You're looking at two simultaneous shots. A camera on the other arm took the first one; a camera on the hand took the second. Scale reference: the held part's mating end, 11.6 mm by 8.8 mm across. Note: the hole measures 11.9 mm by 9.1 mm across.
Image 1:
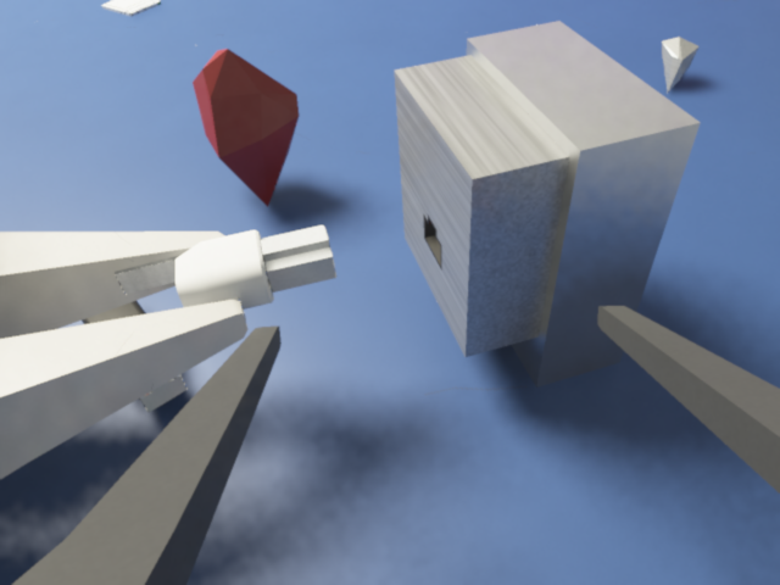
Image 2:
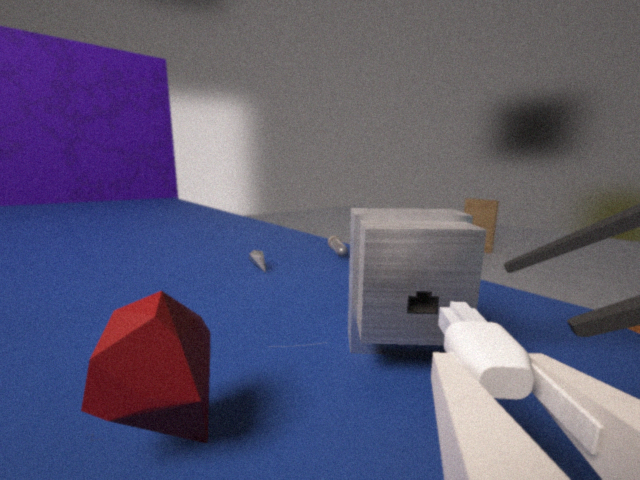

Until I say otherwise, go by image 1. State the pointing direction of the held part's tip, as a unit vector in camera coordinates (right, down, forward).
[0.97, -0.23, 0.12]

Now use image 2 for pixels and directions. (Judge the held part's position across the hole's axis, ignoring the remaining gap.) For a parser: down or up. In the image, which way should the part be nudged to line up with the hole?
down

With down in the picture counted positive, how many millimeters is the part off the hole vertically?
-8 mm

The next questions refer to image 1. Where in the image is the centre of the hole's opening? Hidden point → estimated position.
[432, 241]

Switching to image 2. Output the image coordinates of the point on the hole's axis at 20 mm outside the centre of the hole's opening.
[438, 327]

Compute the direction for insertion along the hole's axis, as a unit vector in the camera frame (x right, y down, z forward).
[0.04, -0.21, 0.98]

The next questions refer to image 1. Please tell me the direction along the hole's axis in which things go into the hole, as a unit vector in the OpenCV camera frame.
[0.96, -0.25, 0.16]

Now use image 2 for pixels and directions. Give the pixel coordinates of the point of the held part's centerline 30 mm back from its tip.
[497, 372]

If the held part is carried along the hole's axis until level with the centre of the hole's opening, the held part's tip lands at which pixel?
[432, 288]

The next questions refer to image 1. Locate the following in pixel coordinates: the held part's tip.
[330, 251]

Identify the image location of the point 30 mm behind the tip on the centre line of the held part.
[200, 280]

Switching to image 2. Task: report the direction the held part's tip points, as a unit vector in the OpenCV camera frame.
[0.08, -0.23, 0.97]

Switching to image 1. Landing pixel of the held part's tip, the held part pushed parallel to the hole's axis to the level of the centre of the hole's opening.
[436, 225]

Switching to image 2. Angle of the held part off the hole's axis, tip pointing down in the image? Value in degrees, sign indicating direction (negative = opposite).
-1

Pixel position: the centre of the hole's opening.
[422, 305]

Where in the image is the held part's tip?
[456, 316]

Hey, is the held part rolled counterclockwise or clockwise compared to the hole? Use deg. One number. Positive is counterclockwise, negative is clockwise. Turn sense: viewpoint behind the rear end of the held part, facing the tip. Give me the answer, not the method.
0
